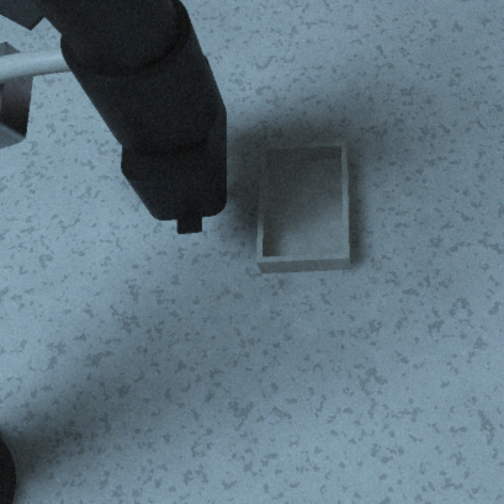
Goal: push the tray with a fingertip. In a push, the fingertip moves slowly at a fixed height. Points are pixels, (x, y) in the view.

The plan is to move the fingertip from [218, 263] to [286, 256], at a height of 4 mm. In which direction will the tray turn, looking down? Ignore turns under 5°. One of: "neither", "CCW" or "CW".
CCW

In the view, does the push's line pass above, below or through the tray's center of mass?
Below it

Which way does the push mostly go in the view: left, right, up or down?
right
